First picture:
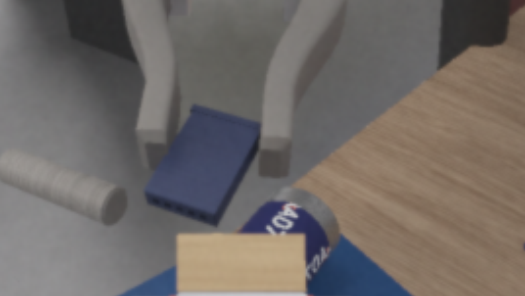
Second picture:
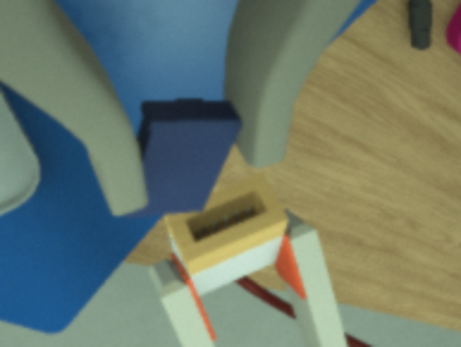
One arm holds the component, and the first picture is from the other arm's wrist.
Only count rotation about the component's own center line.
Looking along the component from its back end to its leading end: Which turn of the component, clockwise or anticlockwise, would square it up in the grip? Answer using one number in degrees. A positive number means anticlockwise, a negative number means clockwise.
3.5

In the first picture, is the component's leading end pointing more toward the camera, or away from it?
Toward
